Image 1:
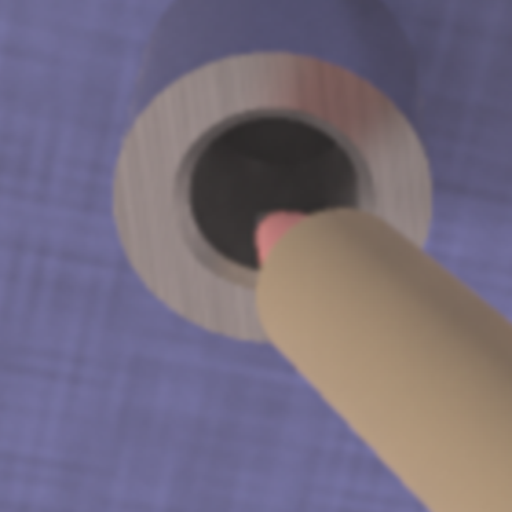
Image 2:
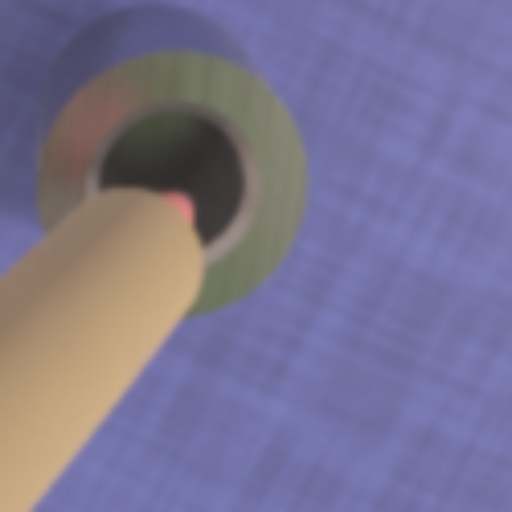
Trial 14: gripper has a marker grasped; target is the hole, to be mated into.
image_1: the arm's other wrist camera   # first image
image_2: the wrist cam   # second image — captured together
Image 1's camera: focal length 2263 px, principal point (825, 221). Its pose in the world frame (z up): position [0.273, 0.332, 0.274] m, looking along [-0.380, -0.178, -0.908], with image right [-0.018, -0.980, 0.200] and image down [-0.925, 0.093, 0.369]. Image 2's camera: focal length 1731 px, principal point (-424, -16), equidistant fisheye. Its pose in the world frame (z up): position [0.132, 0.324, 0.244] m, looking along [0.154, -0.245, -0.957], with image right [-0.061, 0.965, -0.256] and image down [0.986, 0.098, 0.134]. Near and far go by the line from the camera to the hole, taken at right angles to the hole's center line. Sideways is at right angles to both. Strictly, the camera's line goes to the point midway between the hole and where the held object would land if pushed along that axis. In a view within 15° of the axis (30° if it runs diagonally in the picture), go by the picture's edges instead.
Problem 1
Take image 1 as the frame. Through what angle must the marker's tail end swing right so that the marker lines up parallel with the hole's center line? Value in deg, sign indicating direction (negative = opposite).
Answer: -18
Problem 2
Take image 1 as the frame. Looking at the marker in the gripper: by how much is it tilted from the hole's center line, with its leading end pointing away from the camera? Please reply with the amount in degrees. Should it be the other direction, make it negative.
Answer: 6
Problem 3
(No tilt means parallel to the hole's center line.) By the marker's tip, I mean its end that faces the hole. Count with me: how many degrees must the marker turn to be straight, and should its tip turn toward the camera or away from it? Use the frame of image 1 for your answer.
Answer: 6 degrees, toward the camera.
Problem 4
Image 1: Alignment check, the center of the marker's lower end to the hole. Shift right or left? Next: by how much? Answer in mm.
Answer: Right, 1.1 mm
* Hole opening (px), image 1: (275, 201)
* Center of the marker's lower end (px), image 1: (262, 218)
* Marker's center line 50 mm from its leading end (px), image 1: (428, 372)
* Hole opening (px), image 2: (173, 187)
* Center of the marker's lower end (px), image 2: (186, 199)
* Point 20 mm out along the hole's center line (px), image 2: (186, 232)
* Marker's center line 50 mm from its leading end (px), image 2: (57, 339)
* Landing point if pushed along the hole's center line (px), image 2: (182, 188)
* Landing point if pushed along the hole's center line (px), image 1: (264, 202)
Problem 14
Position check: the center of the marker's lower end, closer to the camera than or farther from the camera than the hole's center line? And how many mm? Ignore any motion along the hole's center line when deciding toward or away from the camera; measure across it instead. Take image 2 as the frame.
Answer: Farther, 0.5 mm
